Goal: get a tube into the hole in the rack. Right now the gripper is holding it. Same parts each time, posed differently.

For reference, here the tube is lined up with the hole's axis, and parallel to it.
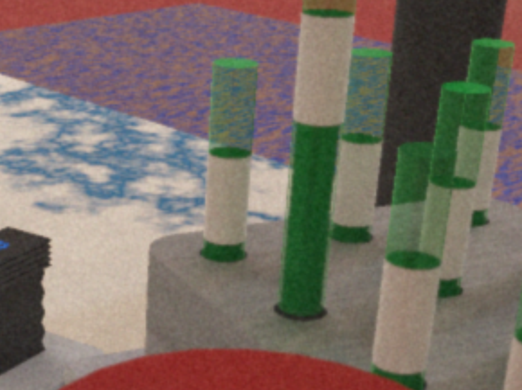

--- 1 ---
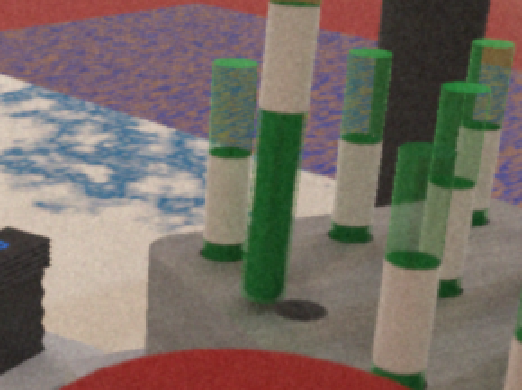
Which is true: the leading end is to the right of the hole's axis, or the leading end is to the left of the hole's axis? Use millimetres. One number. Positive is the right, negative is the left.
-8

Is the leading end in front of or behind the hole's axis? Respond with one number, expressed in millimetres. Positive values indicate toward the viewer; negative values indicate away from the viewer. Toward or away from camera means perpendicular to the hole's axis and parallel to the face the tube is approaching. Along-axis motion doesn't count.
-3

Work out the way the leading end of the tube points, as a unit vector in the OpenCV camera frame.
[-0.06, 0.92, 0.39]

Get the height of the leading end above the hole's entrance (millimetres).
1 mm

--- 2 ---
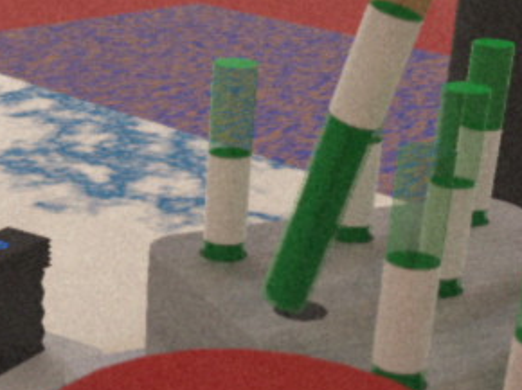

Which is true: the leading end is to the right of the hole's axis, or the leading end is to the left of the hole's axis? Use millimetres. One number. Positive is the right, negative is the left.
-3

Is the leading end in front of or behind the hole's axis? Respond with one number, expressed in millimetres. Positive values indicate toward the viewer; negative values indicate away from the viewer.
+10

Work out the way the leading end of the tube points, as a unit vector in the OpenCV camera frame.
[-0.25, 0.80, 0.54]

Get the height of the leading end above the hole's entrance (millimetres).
6 mm

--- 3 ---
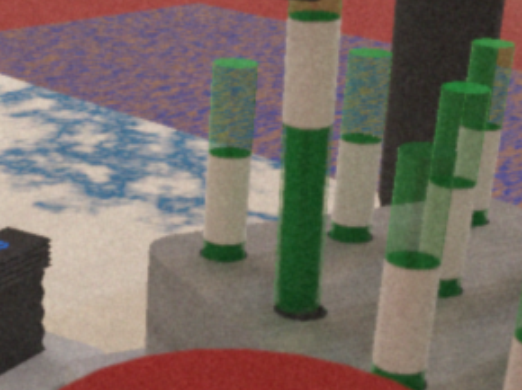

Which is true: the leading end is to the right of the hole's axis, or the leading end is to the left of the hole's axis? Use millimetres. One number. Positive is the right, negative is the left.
-1

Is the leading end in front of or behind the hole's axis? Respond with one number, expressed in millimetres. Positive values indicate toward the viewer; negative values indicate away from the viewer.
-2

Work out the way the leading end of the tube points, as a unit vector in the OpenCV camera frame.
[0.02, 0.87, 0.50]

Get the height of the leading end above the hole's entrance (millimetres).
0 mm

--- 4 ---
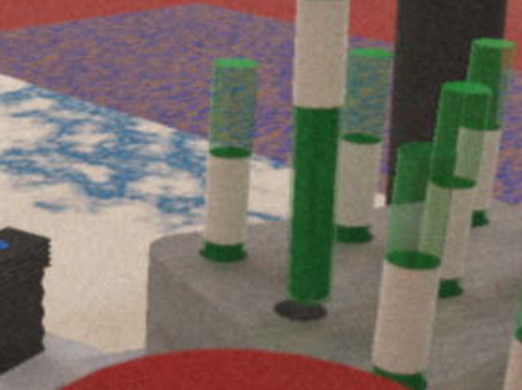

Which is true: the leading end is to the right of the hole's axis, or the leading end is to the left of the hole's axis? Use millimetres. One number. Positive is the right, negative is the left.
+1

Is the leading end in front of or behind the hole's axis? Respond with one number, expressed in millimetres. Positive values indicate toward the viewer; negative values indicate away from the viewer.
+1

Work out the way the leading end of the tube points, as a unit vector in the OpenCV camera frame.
[0.01, 0.94, 0.35]

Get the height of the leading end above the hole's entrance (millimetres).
3 mm

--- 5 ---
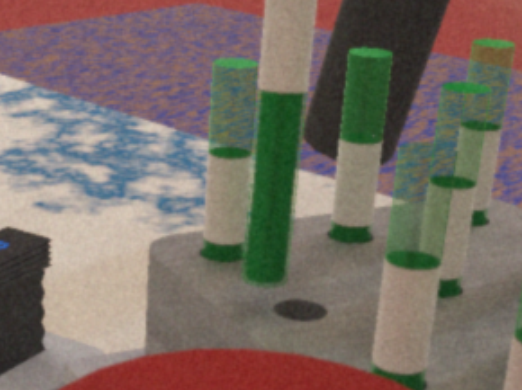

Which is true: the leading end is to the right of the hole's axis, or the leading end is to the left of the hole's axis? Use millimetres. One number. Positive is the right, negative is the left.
-8

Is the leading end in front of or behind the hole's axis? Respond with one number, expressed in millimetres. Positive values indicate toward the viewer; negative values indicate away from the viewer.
-3

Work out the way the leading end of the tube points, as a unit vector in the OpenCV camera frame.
[-0.05, 0.93, 0.35]

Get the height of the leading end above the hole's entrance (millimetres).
4 mm

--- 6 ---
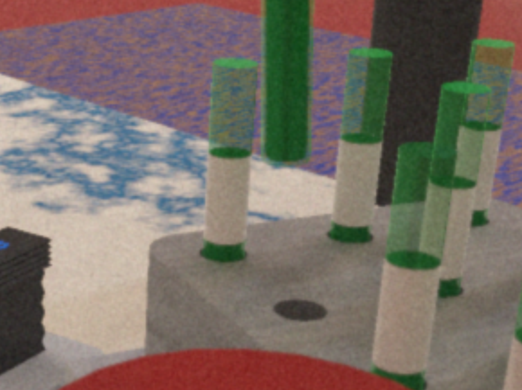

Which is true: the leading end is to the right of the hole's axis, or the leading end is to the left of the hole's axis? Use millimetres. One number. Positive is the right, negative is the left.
-5

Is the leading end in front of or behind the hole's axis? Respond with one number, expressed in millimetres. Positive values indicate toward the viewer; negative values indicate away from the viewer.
0

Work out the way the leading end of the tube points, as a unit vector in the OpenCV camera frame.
[0.04, 0.91, 0.41]

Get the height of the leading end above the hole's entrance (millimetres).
30 mm

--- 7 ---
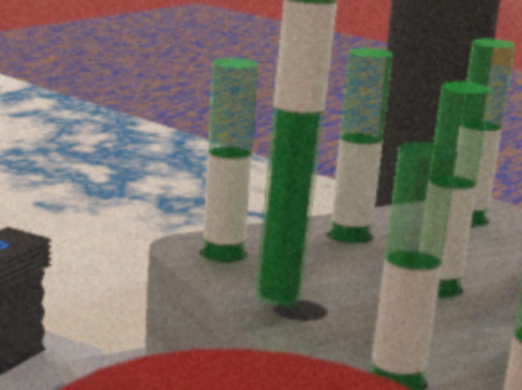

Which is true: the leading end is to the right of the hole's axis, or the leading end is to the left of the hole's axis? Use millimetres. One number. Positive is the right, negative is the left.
-5

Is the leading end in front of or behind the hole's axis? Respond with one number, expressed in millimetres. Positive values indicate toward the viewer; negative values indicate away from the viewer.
+1

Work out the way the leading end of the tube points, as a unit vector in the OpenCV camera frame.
[-0.05, 0.92, 0.40]

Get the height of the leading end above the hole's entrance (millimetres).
2 mm
